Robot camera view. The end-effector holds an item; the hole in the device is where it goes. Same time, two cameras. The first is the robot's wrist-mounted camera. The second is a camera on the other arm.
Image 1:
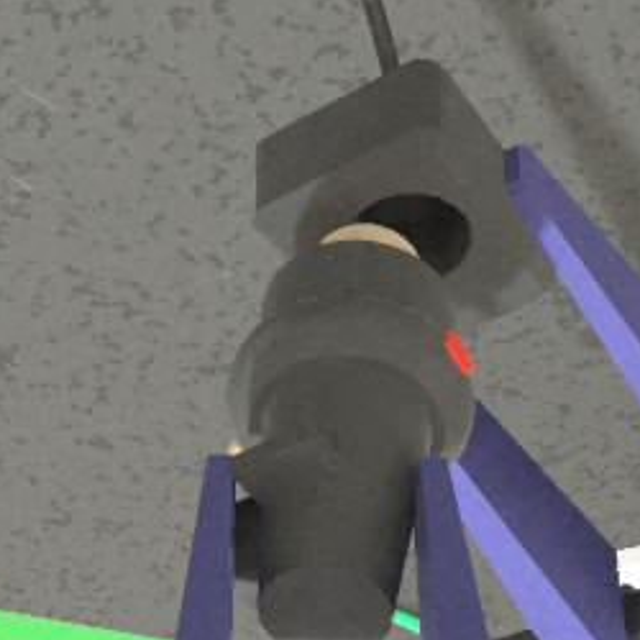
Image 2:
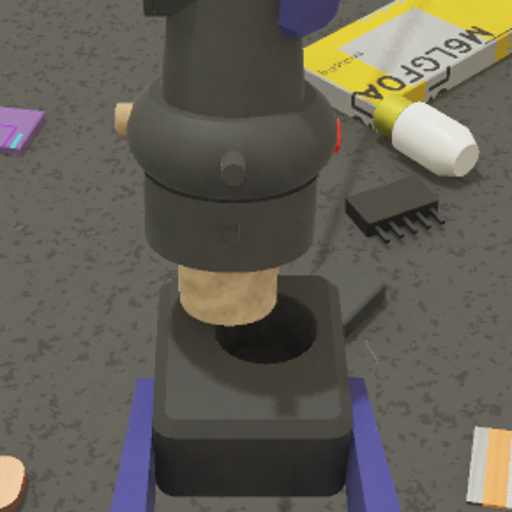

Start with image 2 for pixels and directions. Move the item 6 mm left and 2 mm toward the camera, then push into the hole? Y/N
No. That move goes the wrong way. Swing the item's back end 11 degrees toward the camera, pivoting on its tip. Shift the item 6 mm right and 2 mm toward the camera. Then guide it straight in.
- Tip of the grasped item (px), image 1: (365, 269)
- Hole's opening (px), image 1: (409, 240)
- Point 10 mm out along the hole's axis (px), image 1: (412, 292)
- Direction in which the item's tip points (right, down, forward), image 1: [0.09, -0.67, 0.73]
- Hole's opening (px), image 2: (265, 326)
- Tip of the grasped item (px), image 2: (227, 301)
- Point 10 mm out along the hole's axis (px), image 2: (267, 279)
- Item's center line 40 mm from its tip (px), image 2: (233, 56)
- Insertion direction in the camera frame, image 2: [0.00, 0.67, 0.74]
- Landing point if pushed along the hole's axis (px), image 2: (227, 318)
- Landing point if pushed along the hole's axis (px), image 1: (365, 250)
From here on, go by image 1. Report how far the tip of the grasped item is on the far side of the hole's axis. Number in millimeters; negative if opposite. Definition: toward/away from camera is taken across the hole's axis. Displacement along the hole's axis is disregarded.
1
